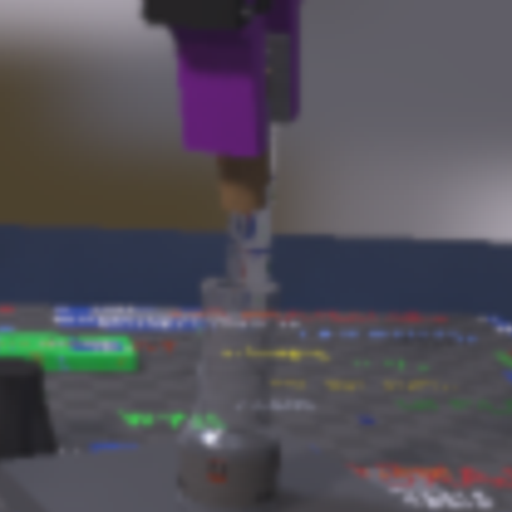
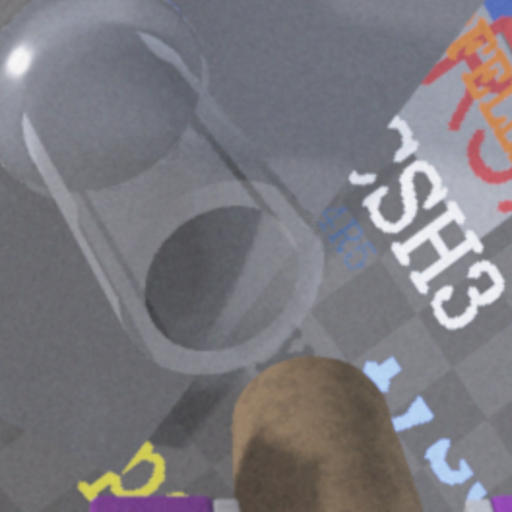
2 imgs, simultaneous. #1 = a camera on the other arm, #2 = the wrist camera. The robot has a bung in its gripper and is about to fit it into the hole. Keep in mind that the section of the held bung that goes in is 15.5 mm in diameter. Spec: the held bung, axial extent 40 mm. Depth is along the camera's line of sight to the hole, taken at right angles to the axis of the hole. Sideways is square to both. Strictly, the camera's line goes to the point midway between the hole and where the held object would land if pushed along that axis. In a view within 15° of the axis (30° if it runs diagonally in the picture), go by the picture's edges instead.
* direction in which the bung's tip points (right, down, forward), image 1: [0.07, 0.92, 0.38]
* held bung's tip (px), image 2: (310, 423)
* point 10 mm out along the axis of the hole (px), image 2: (259, 333)
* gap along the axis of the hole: 0.024 m
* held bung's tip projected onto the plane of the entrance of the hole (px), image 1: (240, 285)
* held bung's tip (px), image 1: (245, 204)
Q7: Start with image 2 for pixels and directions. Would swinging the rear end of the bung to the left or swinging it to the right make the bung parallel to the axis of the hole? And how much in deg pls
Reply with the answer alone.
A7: right, 14.5°
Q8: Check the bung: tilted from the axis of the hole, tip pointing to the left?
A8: no
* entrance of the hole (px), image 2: (222, 279)
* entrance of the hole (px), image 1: (240, 284)
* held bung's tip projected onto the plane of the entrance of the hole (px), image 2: (215, 281)
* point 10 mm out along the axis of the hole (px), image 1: (242, 251)
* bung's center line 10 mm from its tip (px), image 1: (244, 172)
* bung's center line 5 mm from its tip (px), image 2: (317, 460)
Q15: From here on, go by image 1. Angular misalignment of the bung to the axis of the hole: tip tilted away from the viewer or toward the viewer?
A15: away
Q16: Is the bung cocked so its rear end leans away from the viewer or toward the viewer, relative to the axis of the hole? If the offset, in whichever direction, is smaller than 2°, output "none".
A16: toward
